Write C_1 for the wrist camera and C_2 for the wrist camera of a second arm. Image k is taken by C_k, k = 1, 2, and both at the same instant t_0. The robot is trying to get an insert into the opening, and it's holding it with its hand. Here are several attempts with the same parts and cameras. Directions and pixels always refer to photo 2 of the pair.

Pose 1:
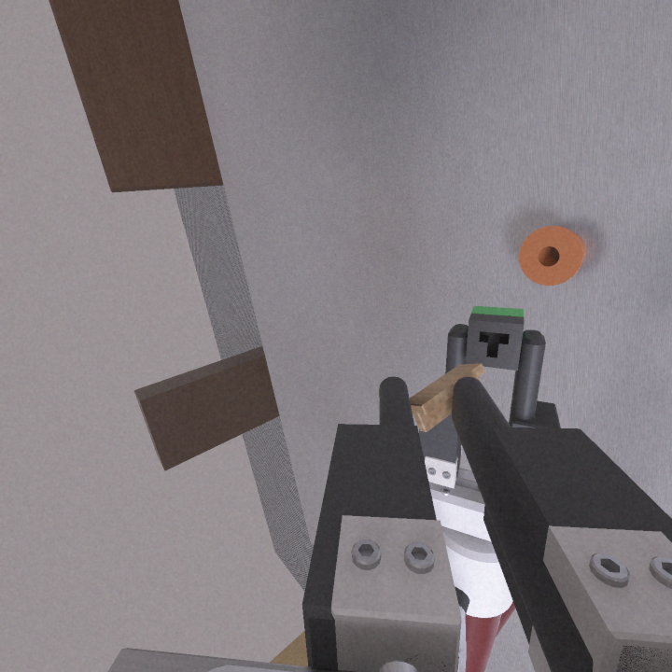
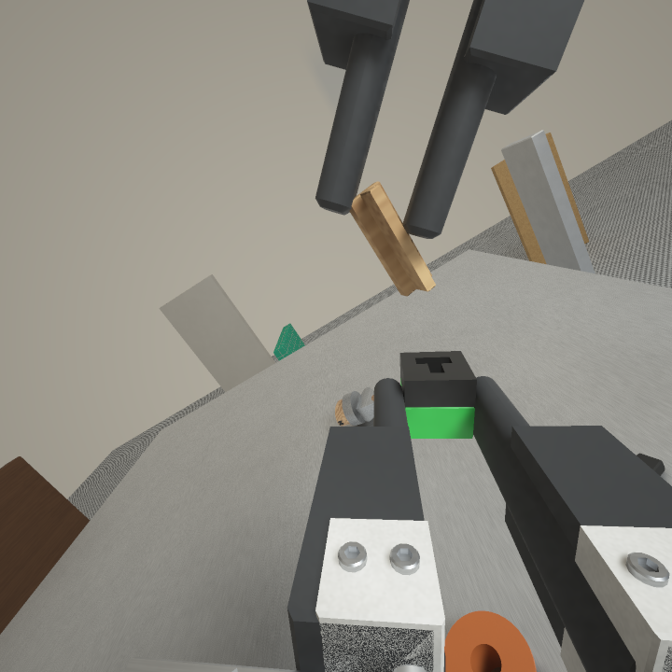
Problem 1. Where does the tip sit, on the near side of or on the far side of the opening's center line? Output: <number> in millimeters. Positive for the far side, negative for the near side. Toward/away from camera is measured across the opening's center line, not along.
-2.9
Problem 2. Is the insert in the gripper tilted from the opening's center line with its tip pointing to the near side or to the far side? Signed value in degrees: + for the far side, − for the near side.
12.5

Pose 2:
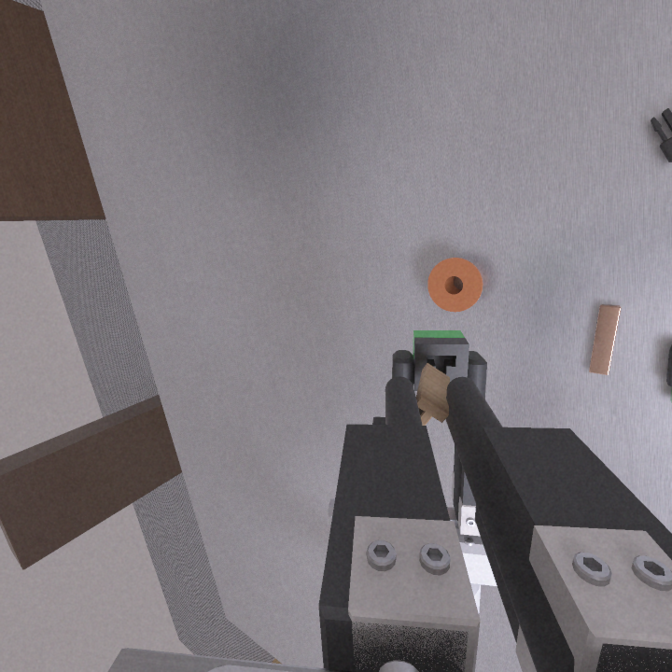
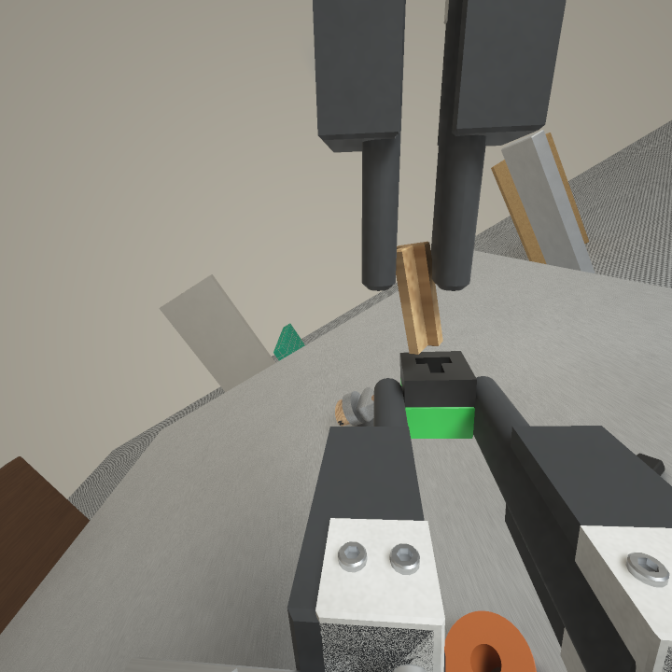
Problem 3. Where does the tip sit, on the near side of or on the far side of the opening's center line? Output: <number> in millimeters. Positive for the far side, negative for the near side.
-2.9

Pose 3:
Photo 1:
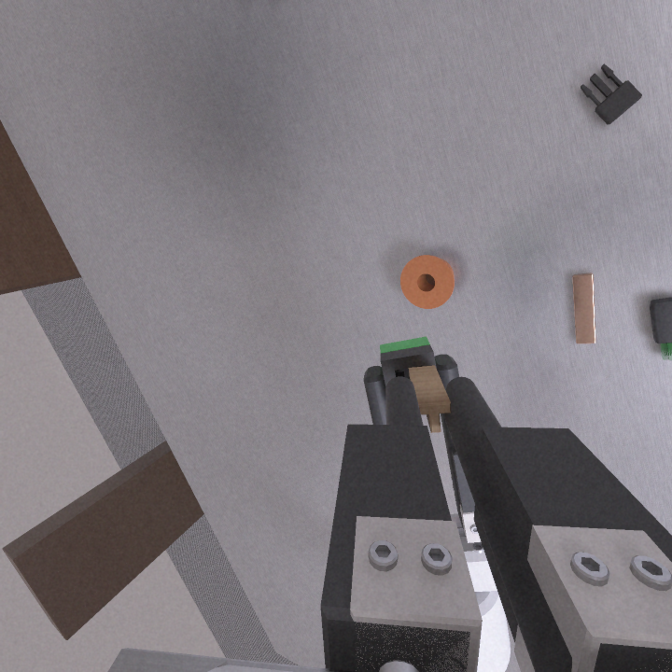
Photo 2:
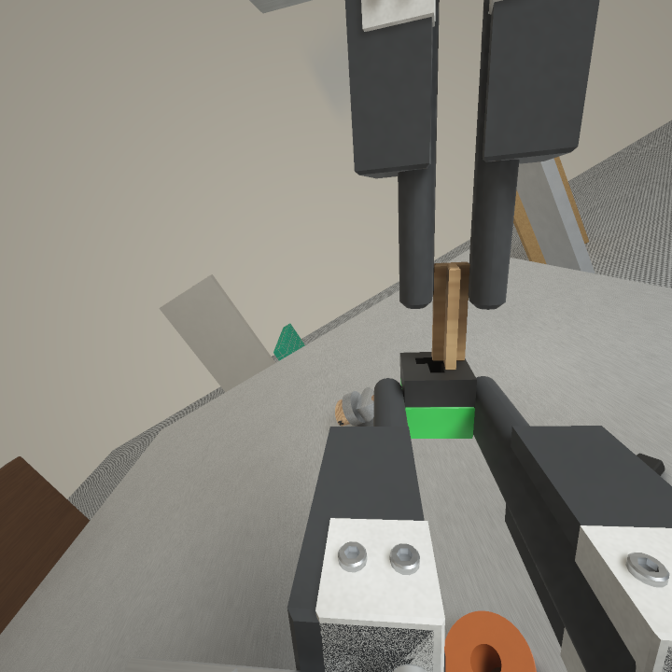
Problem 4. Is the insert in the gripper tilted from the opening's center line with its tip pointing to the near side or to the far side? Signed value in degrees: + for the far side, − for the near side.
0.0

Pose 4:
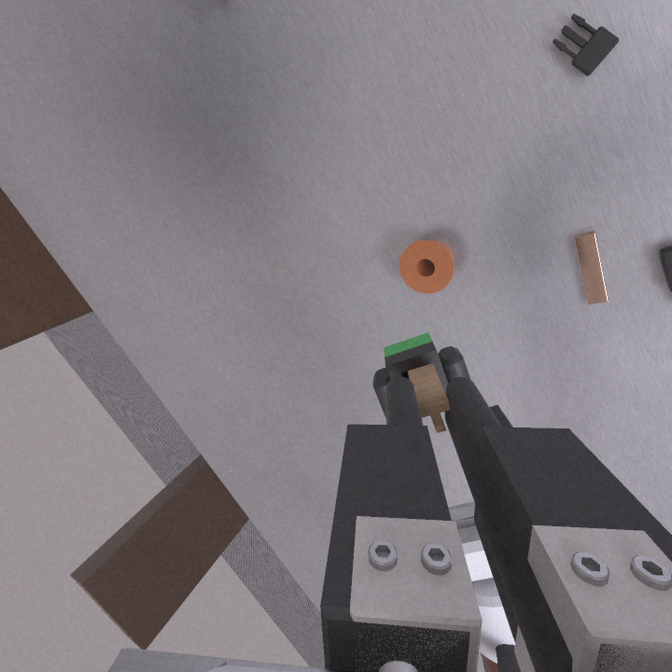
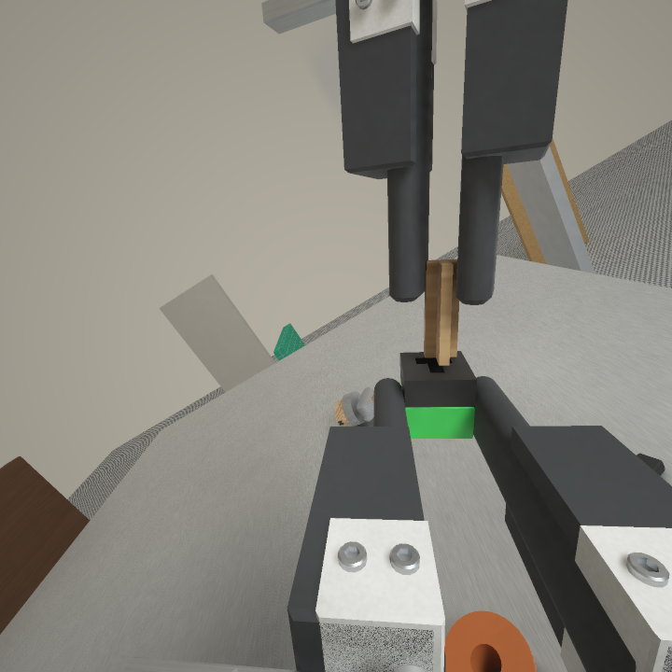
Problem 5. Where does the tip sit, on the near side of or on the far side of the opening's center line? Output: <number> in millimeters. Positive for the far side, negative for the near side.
1.5
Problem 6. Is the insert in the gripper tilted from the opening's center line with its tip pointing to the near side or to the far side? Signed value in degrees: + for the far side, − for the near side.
-2.9

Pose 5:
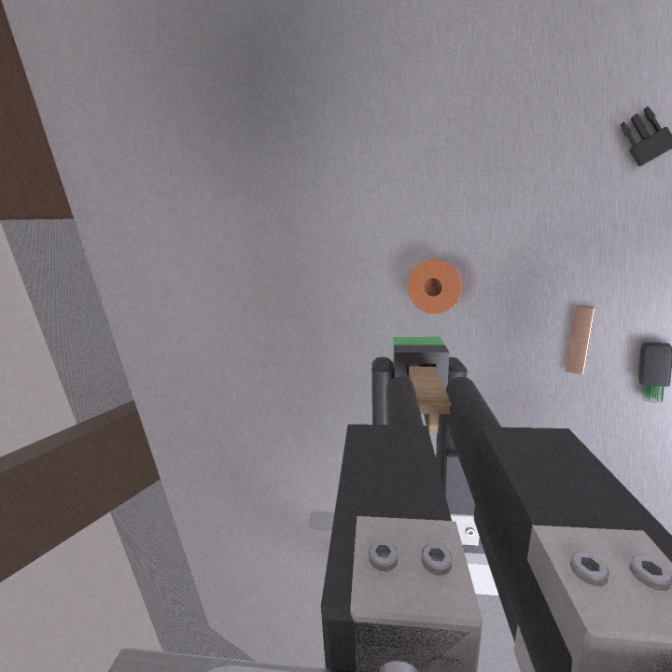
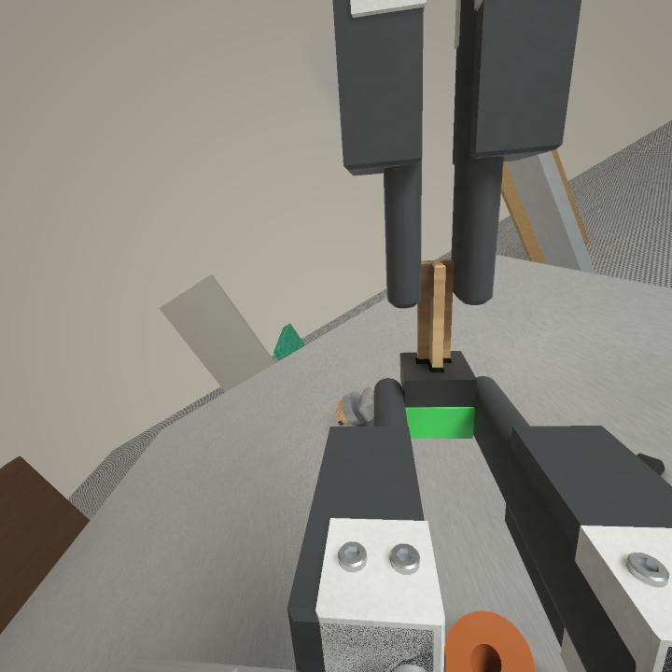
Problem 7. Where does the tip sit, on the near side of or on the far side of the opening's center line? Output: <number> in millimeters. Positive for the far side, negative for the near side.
0.0
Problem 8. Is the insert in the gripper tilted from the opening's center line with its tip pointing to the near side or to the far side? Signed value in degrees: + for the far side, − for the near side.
0.0

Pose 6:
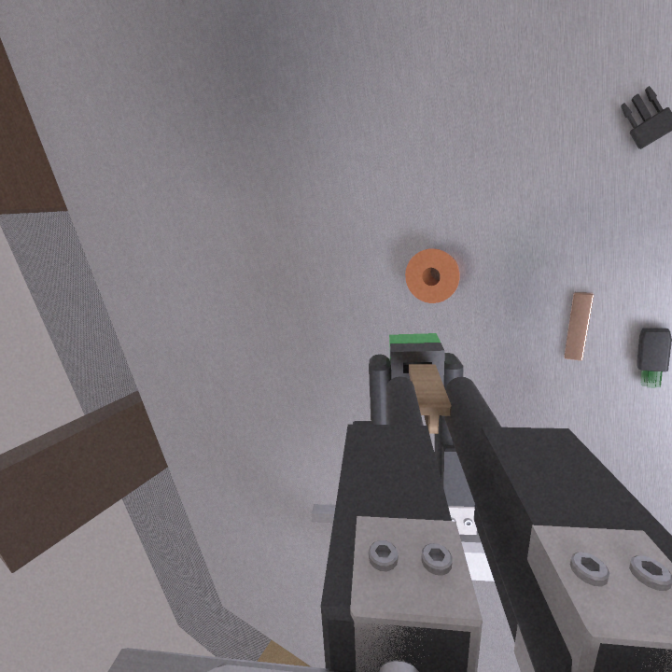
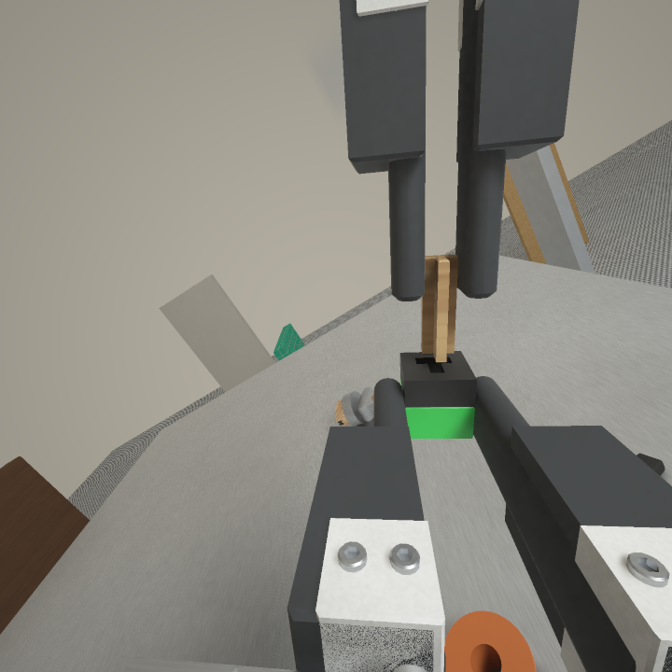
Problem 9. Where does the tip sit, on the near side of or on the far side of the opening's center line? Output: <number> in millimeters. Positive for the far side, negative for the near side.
1.3
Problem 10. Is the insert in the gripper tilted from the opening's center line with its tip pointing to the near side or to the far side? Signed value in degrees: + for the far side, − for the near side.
0.0
